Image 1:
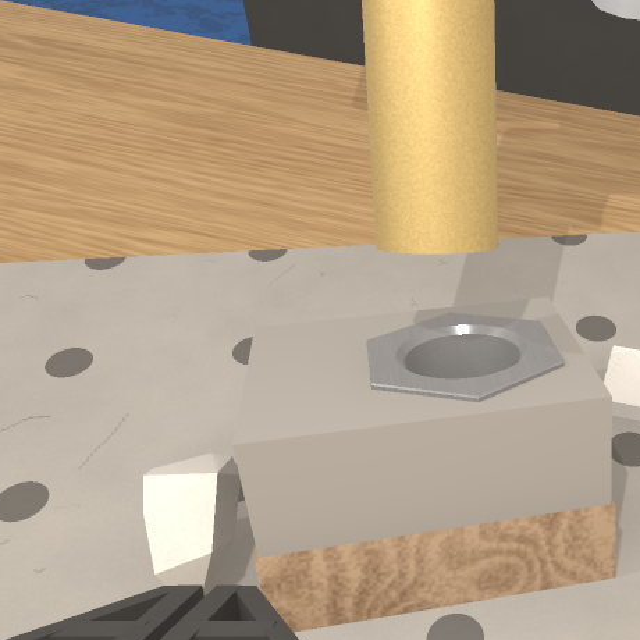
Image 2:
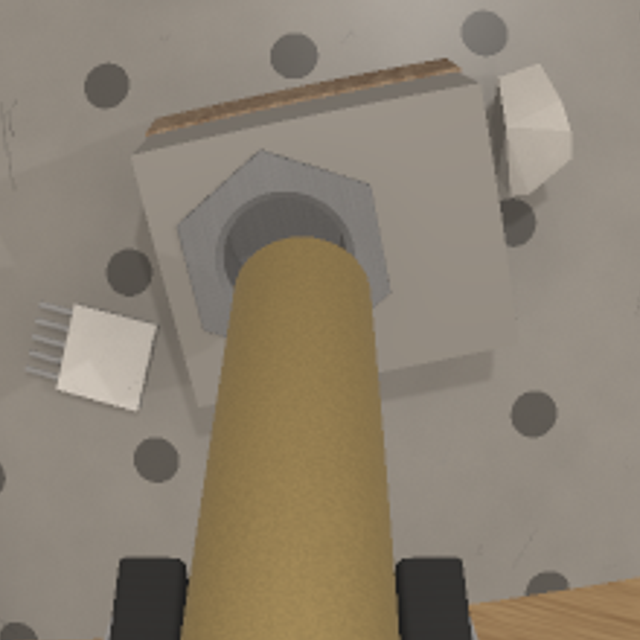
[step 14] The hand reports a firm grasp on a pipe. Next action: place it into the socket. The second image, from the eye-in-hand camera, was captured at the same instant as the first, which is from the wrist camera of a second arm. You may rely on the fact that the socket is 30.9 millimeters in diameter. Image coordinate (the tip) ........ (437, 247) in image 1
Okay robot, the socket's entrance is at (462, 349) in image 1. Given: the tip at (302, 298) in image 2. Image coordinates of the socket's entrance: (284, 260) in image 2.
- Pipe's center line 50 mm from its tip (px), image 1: (429, 28)
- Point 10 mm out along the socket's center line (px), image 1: (459, 314)
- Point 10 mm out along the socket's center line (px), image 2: (284, 272)
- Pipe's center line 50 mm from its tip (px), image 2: (297, 446)
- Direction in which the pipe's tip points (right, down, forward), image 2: [0.03, -0.53, 0.85]
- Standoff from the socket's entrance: 28.0 mm
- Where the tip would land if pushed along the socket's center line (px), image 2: (301, 260)
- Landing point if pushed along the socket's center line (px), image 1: (447, 350)
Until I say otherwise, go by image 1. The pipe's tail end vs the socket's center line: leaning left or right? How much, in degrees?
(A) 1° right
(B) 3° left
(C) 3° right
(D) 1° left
C
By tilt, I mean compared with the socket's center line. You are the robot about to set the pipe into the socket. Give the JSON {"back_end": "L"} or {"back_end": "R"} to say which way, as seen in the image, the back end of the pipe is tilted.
{"back_end": "R"}
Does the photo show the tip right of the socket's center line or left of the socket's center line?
Left
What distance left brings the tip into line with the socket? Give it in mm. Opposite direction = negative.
-4.0
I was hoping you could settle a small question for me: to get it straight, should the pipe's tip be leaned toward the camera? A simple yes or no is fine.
No
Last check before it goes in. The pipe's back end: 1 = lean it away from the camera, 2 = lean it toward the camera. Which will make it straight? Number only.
2
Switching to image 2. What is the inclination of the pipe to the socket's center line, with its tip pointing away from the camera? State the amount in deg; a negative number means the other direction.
-11
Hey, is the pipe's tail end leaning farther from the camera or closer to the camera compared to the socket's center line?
Farther
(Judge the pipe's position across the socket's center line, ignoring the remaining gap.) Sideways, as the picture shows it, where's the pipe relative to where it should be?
Too far right
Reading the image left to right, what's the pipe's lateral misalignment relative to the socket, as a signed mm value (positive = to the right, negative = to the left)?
+4.0 mm
